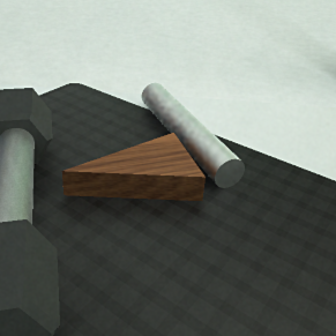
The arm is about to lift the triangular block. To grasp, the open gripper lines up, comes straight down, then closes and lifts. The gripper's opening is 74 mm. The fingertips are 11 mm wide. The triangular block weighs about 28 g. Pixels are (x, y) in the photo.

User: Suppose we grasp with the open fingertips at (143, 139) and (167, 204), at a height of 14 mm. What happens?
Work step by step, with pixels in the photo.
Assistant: Way in: clear.
The fingers overlap it by 5 mm from their tips.
Width at the pads: 43 mm
Once gripped, the pads press on it about 20° from head-on.
Weight: about 28 g
Center of mass: (148, 170), 3 mm horizontally from the middle of where it's gripped
The pads can hold that.
Answer: It's held firmly, and lifts cleanly.
